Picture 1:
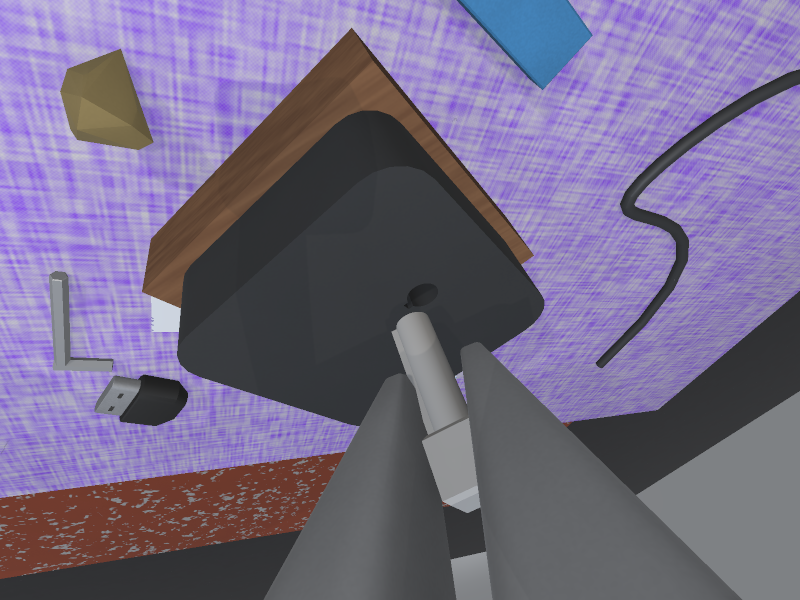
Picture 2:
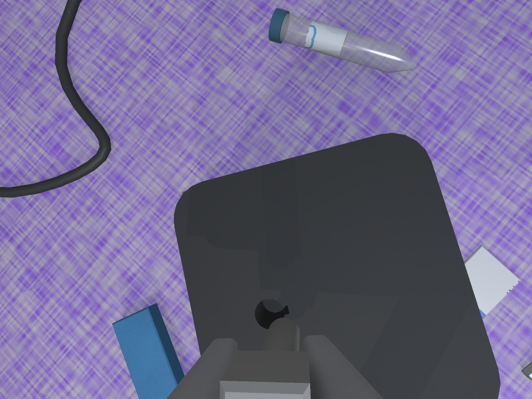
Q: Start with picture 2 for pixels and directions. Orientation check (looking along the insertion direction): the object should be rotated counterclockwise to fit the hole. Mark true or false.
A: True
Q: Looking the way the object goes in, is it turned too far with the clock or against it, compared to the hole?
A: With it
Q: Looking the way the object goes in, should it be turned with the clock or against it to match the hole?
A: Against it
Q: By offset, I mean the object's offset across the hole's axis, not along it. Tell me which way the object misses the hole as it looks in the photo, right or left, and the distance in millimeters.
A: Right, 5.6 millimeters
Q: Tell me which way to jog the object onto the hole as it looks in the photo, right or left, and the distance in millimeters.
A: Left, 5.6 millimeters
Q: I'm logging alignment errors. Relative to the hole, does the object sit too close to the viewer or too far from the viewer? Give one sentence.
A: It sits too far from the viewer.
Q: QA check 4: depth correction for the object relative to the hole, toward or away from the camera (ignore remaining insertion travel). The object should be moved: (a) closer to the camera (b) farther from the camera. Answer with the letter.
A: a
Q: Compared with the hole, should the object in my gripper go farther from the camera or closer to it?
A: It should go closer to the camera.
